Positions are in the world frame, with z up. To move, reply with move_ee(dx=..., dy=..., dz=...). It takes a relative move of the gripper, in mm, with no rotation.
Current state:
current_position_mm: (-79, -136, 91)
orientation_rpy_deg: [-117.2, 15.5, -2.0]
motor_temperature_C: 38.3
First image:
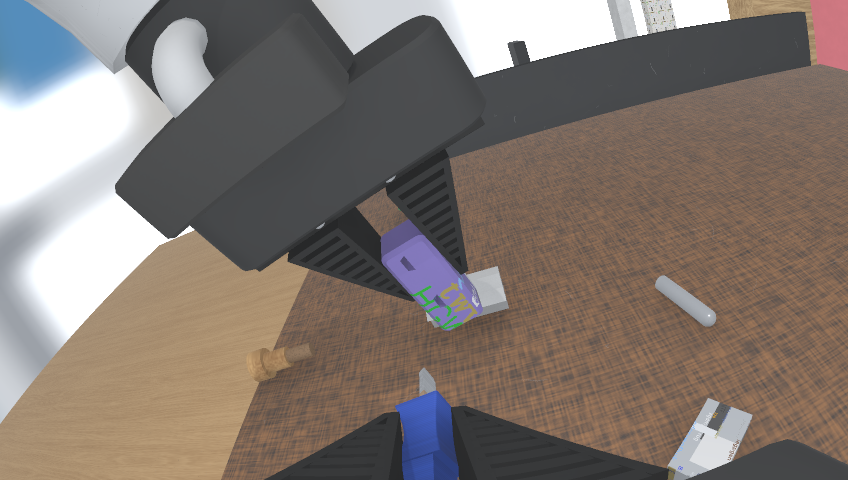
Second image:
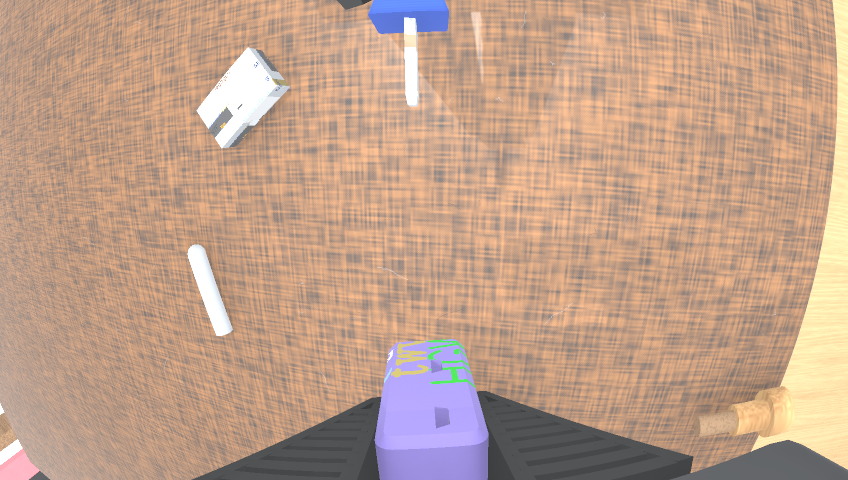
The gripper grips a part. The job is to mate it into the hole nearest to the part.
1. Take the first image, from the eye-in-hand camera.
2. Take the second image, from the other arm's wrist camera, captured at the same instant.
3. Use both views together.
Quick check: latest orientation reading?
[-117.2, 15.5, -2.0]
